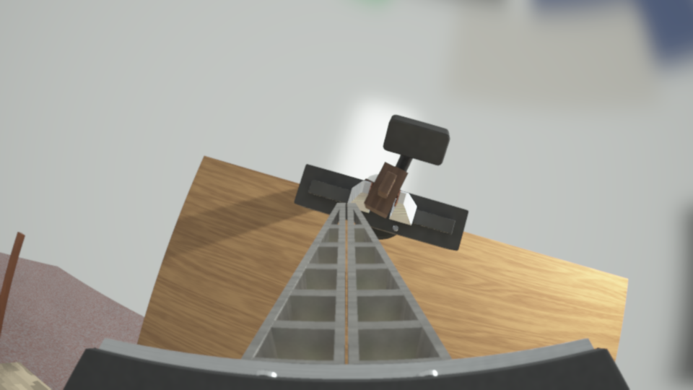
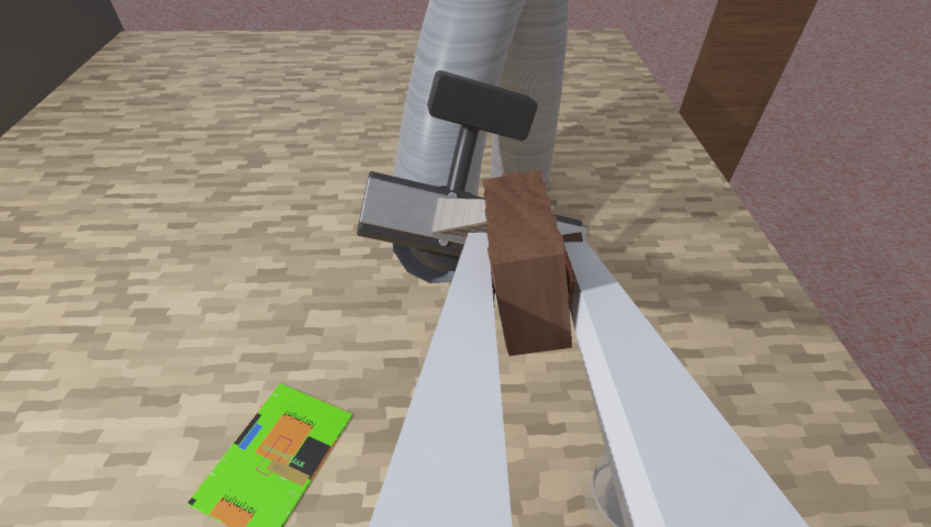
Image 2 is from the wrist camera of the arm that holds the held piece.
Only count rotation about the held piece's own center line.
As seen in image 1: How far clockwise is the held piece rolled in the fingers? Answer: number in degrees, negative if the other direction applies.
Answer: 11
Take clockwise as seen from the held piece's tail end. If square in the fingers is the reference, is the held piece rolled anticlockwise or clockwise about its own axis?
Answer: Anticlockwise
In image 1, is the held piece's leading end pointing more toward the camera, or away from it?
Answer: Toward
